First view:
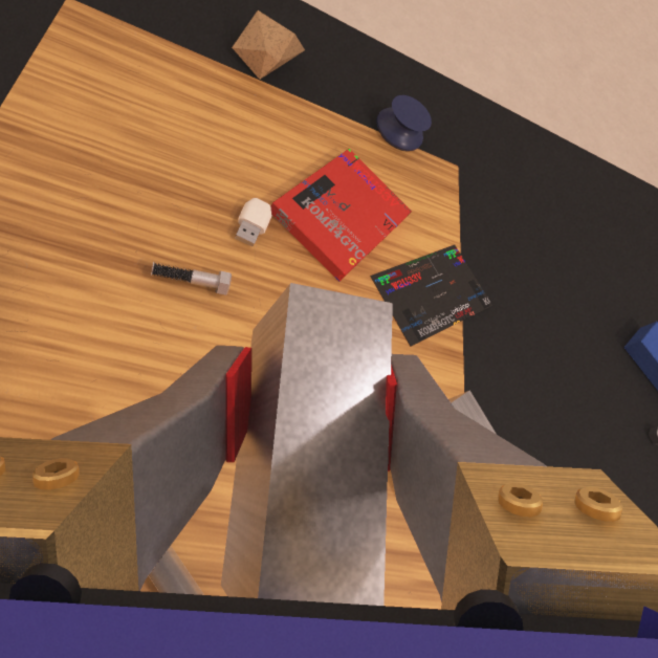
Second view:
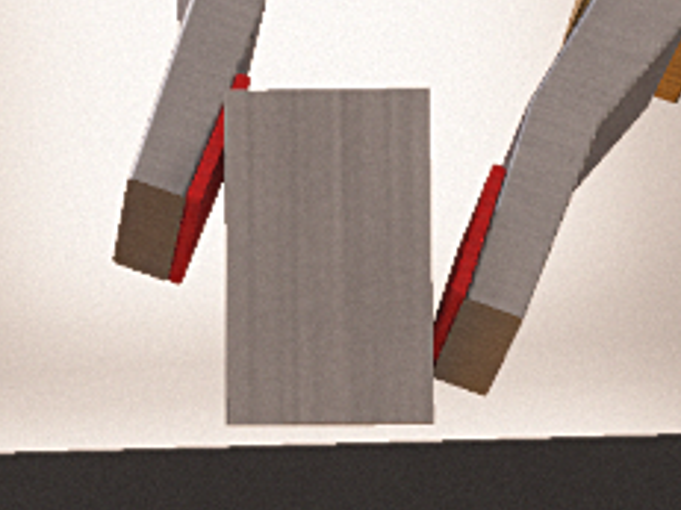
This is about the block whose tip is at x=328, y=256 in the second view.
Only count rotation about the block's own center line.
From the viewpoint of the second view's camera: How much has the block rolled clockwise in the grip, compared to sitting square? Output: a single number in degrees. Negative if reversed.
-20
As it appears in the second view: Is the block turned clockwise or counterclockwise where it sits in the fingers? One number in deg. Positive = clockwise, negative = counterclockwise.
-20
